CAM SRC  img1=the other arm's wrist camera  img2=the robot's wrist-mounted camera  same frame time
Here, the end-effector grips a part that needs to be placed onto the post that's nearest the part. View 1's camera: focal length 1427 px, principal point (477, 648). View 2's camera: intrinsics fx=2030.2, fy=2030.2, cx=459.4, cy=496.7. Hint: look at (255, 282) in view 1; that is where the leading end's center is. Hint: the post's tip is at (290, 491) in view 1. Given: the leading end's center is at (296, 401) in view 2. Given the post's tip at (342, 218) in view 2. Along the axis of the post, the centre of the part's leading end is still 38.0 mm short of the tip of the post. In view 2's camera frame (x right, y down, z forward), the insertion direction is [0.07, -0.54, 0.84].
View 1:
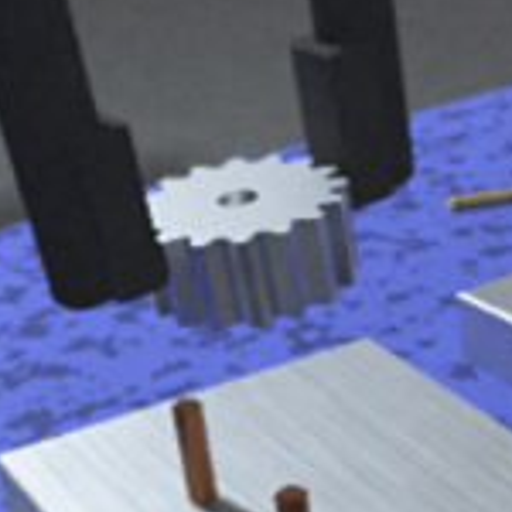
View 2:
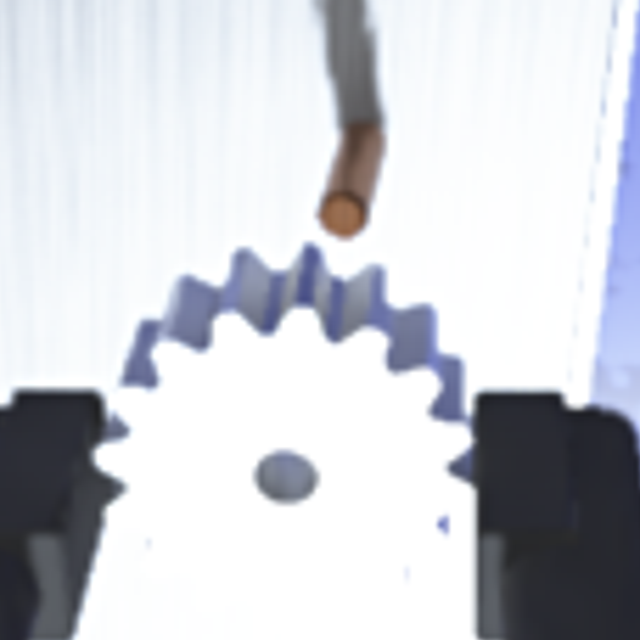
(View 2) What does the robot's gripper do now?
Tilt the part's tail end 4 deg left, pivoting on its leading end. Move the part 0.2 cm toward the camera. Then slide it straight on.
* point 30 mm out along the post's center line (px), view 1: (267, 332)
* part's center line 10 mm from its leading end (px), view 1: (242, 222)
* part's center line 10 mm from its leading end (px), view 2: (289, 455)
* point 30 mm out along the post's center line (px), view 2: (306, 346)
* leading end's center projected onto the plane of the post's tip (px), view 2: (342, 232)
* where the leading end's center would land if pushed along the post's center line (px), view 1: (285, 488)
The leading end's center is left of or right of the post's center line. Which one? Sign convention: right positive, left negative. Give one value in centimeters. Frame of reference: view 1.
-0.1
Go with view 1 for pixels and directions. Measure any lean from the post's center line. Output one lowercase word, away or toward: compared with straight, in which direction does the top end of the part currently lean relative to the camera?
toward
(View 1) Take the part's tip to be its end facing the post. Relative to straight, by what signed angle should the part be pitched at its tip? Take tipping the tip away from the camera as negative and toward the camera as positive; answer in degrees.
+2°
